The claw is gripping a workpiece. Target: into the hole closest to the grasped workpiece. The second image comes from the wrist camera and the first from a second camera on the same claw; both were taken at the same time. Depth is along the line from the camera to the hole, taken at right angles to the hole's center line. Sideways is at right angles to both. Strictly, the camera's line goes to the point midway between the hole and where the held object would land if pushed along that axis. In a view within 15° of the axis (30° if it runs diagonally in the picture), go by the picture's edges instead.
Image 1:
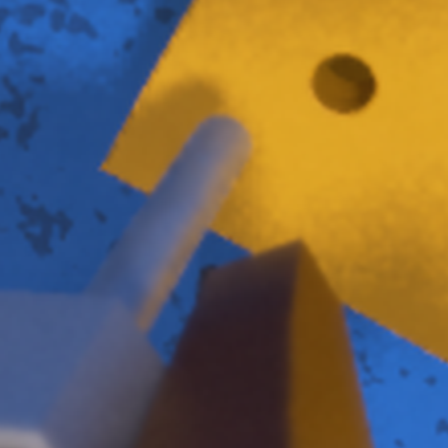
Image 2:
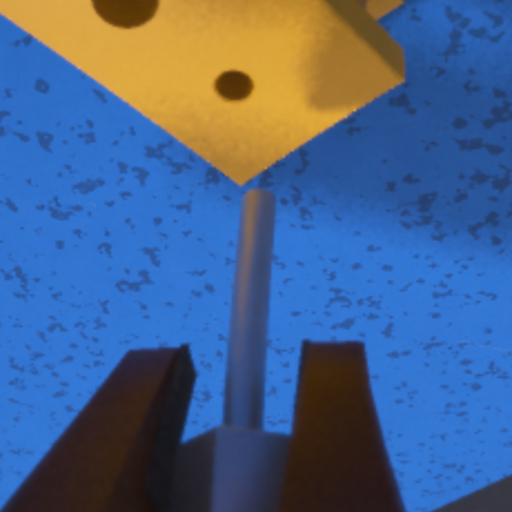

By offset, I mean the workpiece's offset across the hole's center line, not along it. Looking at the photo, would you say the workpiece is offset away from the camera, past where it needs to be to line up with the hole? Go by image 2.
Yes

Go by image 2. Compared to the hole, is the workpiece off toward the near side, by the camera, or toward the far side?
Toward the far side, 2.6 mm.

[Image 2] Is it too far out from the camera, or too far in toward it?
Too far out from the camera, 2.6 mm.

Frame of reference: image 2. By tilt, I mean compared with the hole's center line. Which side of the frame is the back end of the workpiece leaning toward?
Right

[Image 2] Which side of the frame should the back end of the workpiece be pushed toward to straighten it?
Left

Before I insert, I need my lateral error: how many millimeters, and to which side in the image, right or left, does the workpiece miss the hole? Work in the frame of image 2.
5.8 mm, right

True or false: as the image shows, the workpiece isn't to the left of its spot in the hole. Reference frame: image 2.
True
